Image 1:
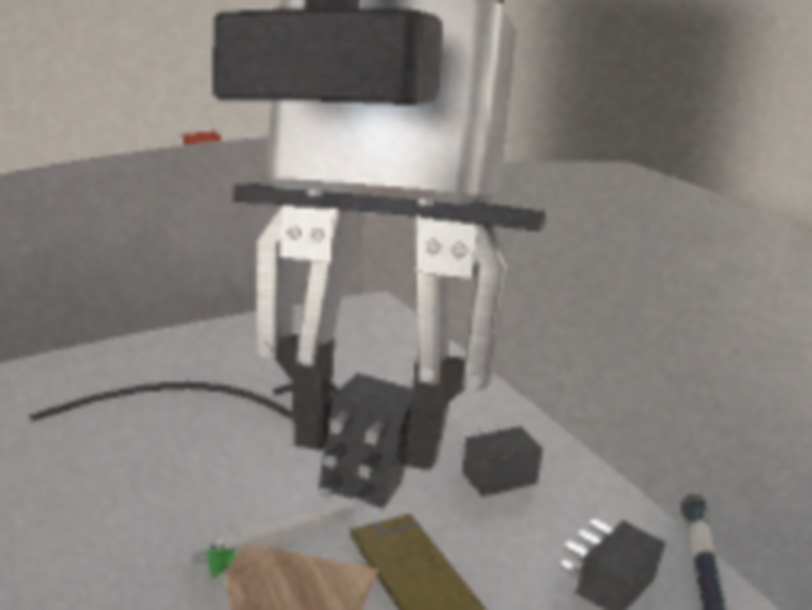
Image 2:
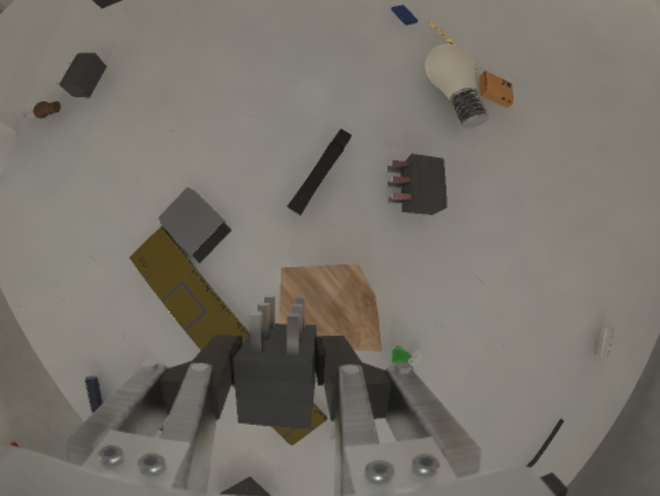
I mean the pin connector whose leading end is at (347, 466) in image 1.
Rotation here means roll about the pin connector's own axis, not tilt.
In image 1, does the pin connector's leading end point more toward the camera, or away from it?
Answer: Toward
